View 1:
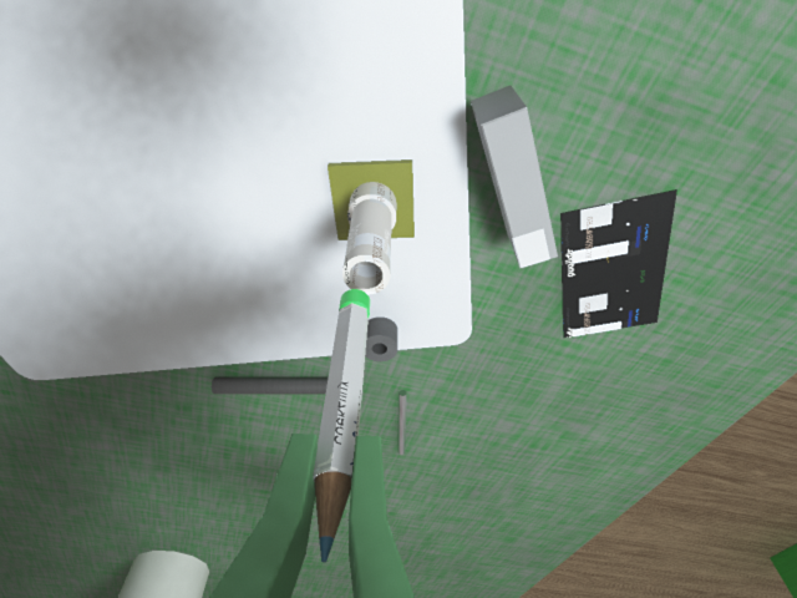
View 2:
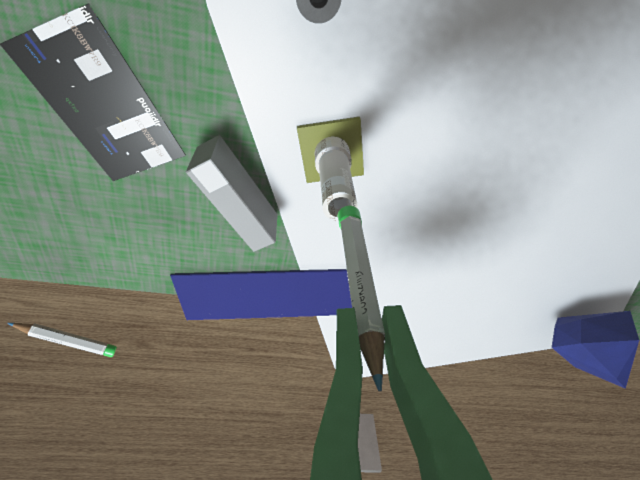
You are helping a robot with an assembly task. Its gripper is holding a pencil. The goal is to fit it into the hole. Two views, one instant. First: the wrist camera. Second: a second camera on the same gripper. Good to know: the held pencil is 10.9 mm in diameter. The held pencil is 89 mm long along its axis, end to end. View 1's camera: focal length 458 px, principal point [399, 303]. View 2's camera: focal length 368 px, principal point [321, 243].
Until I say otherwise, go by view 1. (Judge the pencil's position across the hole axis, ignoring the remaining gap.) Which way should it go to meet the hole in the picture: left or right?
Right
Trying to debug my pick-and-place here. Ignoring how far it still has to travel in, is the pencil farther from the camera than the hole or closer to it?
Farther
